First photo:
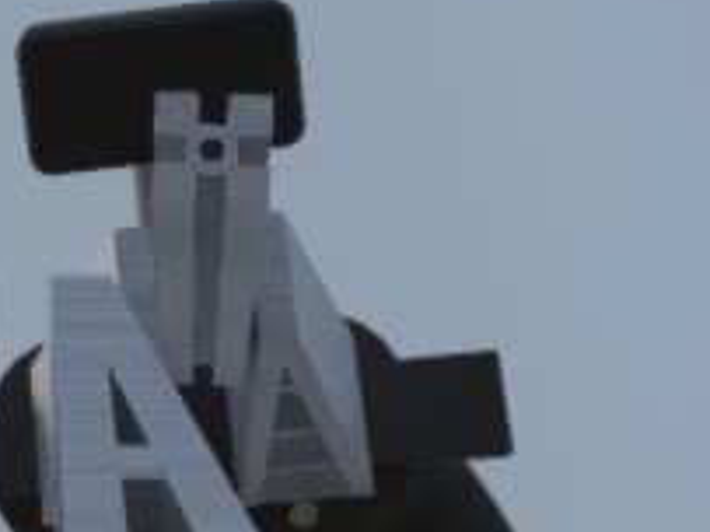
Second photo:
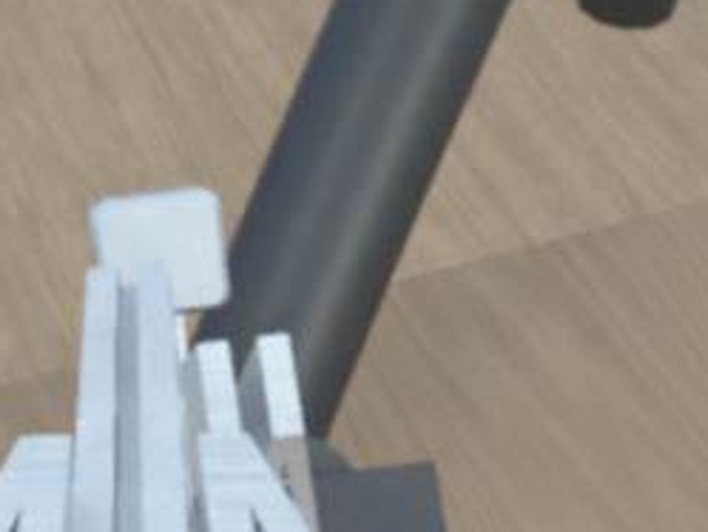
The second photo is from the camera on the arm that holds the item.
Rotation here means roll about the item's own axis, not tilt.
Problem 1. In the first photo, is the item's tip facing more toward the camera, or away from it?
Toward
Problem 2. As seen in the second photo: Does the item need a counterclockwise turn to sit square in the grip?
No
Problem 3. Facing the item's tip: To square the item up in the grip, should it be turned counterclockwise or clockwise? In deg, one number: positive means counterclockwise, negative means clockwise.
9
